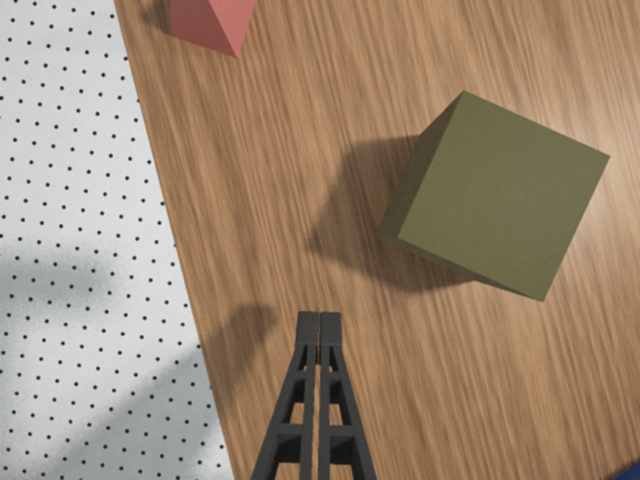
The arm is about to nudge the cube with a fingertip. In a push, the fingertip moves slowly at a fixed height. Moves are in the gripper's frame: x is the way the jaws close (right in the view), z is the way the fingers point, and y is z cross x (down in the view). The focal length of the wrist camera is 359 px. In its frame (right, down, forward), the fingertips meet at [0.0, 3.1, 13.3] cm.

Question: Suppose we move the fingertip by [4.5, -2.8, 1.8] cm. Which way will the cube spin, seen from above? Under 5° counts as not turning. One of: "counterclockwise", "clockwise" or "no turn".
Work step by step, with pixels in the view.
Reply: The push goes from [319, 322] to [444, 235].
In the view, it goes mostly right.
The center of mass is at [470, 203]. Projected to the push's height, it's at [490, 199].
The push's line passes through the center of mass.
Pushing right, through the center of mass, slides it with almost no turn.
Answer: no turn

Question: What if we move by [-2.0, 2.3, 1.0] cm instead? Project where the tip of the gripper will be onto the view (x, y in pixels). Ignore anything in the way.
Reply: [271, 340]

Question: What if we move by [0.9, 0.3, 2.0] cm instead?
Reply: [341, 292]

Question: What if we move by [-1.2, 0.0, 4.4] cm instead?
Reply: [295, 251]

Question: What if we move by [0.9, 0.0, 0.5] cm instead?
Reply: [343, 314]
